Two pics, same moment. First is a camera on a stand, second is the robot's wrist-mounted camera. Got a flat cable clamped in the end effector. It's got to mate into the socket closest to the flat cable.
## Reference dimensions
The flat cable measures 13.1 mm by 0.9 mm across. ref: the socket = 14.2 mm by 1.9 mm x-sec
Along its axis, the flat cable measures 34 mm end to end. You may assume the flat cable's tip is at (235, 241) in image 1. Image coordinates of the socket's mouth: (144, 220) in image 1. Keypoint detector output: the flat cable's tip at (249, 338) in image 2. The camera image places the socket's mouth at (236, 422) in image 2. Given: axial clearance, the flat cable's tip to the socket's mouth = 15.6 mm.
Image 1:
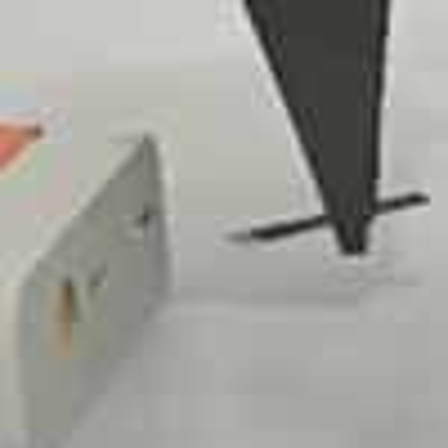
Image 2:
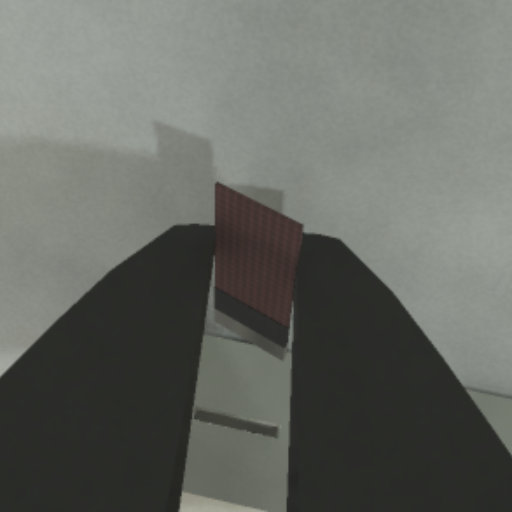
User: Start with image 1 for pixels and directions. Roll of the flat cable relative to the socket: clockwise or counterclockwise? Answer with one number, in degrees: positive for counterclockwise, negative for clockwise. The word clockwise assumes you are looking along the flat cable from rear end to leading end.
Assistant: -20
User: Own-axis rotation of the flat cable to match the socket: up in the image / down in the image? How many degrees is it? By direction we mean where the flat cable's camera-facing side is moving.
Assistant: Down, 20 degrees
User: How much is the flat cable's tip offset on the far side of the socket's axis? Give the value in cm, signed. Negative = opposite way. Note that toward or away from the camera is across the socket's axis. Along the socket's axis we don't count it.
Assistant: 0.11
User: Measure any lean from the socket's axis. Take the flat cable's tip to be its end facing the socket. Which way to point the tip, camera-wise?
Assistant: Toward the camera.
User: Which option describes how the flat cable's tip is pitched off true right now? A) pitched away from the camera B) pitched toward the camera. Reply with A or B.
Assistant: A
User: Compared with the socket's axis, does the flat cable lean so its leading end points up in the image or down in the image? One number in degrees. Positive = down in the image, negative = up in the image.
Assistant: 10
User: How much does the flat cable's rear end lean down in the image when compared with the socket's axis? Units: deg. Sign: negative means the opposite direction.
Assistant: -10
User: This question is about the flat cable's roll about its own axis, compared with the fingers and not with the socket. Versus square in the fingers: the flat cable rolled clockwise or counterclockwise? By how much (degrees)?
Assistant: Clockwise, 28 degrees
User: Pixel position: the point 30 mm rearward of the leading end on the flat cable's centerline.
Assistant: (402, 202)
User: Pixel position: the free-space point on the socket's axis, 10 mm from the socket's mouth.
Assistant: (201, 217)
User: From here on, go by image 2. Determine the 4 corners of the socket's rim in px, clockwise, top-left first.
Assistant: (196, 408), (278, 426), (276, 436), (193, 418)
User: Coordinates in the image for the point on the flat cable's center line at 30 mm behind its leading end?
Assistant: (256, 224)
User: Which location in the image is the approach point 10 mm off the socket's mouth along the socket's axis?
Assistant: (240, 385)
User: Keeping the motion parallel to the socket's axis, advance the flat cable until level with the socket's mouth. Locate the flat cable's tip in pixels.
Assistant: (242, 398)
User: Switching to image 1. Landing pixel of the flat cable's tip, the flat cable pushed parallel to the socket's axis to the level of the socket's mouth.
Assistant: (147, 246)
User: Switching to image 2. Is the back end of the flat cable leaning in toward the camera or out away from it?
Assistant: toward
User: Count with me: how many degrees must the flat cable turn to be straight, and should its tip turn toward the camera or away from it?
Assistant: 10 degrees, toward the camera.
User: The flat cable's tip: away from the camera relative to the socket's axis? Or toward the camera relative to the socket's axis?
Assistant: Away
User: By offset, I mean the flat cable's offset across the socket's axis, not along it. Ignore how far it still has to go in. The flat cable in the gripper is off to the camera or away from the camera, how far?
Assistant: Away from the camera, 4.6 mm.
